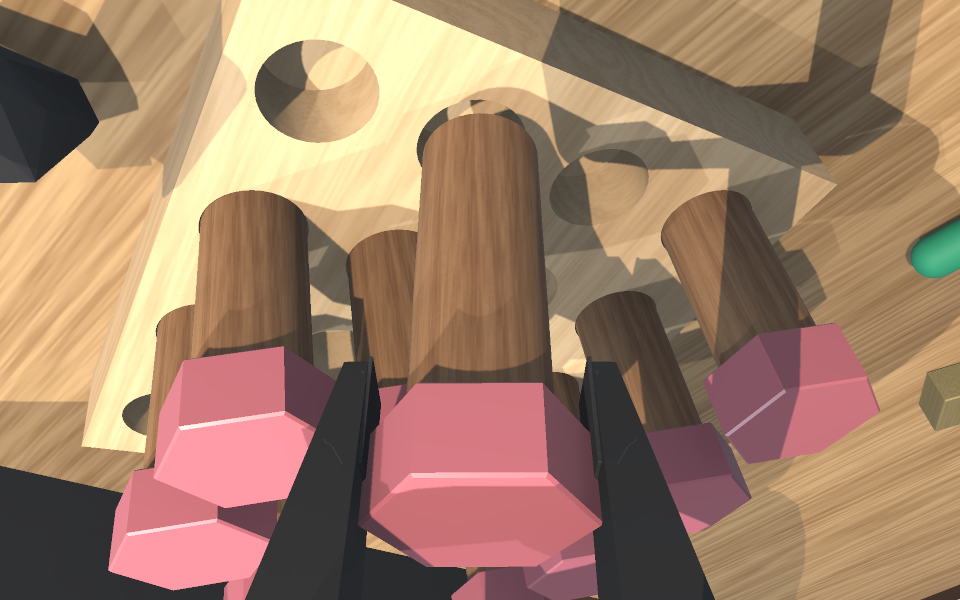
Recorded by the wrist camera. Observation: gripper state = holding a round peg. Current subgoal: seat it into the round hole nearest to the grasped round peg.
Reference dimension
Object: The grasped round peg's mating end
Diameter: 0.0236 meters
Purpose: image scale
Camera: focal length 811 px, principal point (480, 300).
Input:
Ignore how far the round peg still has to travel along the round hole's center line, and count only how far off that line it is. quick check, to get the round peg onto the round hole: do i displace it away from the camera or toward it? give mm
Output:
away from the camera, 6 mm
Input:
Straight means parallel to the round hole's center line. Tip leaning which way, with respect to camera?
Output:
Away from the camera.
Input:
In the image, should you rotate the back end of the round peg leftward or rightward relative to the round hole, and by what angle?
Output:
Rightward, 10°
